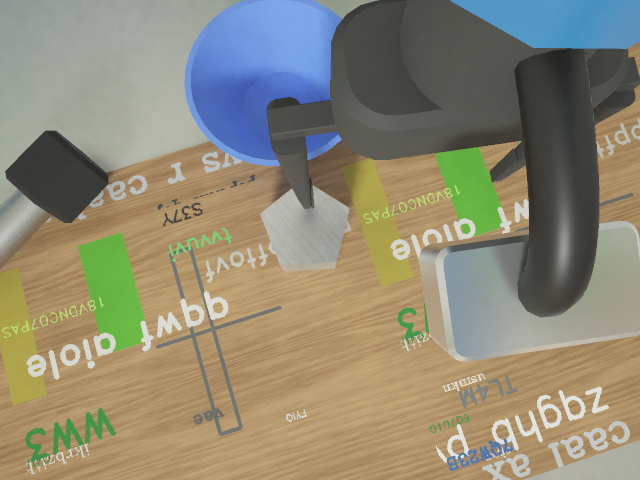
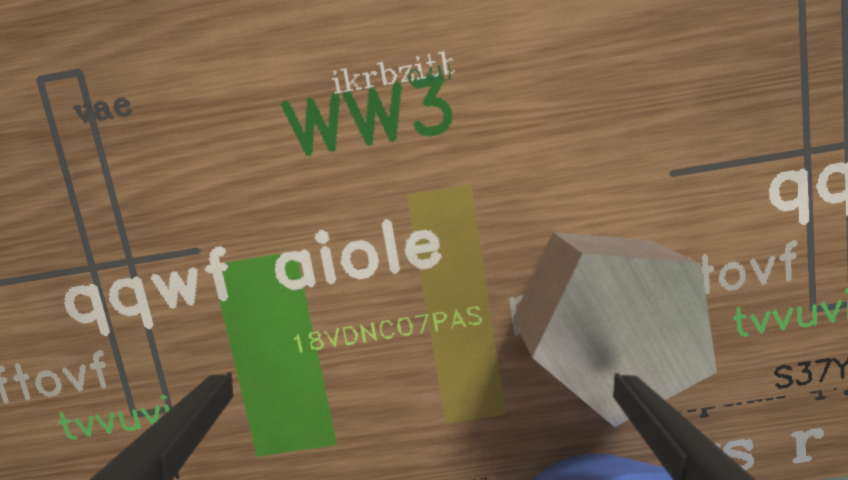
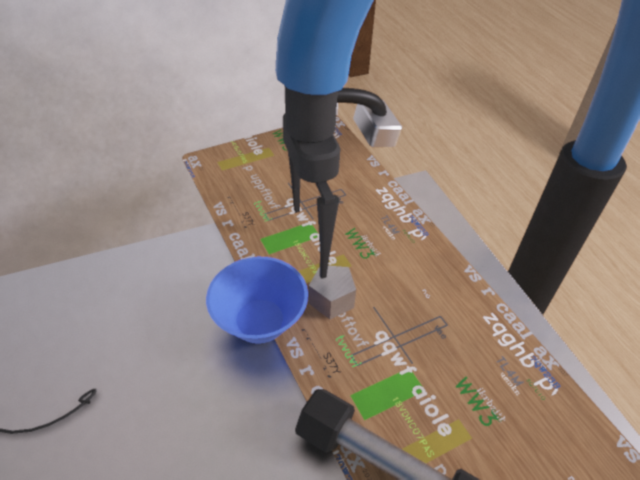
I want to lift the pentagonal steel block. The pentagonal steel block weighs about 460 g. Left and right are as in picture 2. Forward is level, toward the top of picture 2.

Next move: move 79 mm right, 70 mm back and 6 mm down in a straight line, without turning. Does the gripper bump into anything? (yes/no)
yes
